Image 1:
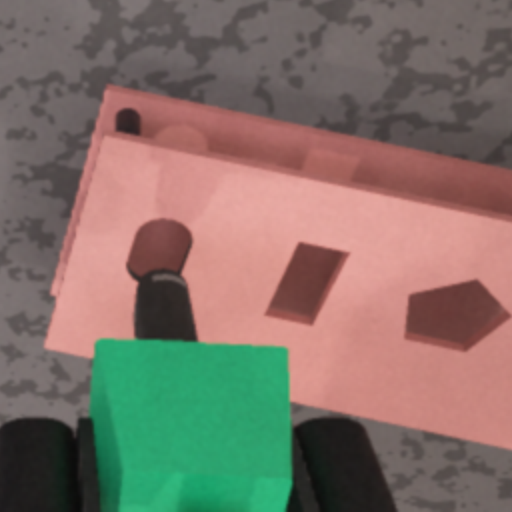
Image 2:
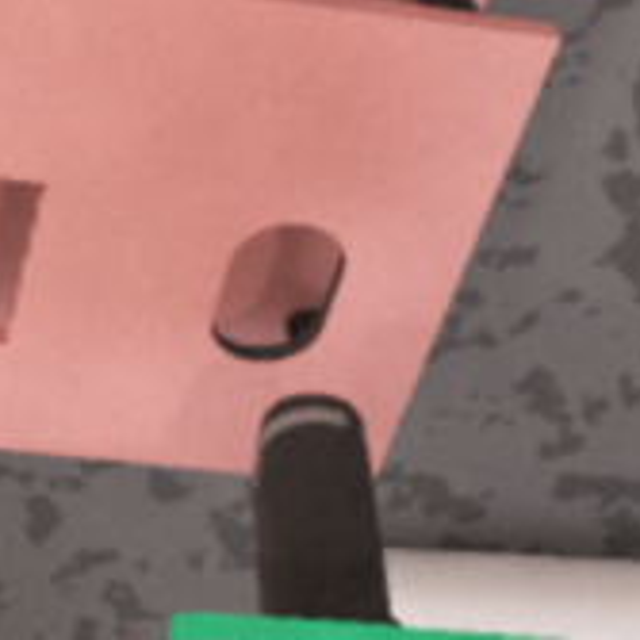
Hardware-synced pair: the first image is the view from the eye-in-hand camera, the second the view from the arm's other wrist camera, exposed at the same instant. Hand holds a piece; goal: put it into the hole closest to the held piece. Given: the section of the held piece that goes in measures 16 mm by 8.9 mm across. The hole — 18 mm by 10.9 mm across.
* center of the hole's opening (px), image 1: (159, 253)
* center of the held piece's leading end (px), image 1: (159, 301)
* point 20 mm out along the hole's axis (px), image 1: (161, 339)
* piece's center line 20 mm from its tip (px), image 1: (173, 399)
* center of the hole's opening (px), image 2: (277, 295)
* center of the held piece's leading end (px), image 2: (306, 450)
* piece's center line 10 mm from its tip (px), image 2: (318, 563)
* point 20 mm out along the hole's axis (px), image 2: (316, 488)
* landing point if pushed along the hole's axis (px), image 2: (279, 316)
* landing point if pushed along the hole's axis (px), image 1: (157, 242)

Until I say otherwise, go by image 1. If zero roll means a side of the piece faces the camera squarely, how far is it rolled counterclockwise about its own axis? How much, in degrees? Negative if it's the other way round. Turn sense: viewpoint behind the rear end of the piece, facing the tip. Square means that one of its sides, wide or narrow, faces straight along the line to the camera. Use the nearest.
-11

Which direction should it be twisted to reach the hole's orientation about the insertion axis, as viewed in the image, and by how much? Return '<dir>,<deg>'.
clockwise,9

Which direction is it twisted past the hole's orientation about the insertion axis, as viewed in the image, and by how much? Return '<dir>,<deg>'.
counterclockwise,9

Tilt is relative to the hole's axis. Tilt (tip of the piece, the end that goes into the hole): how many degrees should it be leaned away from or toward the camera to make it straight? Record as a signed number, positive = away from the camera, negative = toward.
-2°

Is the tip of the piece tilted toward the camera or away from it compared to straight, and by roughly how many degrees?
Away from the camera, 2°

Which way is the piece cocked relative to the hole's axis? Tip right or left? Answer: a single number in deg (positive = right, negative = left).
-5

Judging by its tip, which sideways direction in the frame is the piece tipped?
Left

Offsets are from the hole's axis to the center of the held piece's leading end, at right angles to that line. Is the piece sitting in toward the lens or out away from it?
in

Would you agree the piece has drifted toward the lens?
Yes

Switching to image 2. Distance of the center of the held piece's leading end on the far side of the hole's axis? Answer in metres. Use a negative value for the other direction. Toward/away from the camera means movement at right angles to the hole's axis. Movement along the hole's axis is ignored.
0.003

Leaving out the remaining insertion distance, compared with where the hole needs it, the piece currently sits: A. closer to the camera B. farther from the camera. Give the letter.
B
